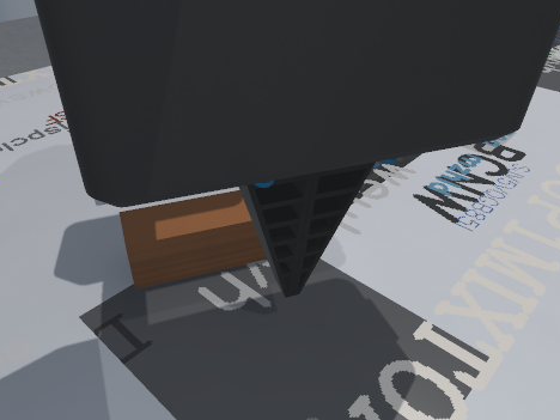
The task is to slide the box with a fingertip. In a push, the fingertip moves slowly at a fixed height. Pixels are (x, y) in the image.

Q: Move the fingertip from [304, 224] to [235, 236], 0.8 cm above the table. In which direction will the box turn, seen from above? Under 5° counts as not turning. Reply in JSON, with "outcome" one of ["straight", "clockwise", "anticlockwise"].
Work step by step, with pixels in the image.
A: In the image, it goes mostly left.
The center of mass is at [198, 235]. Projected to the push's height, it's at [199, 242].
The push's line passes through the center of mass.
Pushing left, through the center of mass, slides it with almost no turn.
Answer: {"outcome": "straight"}
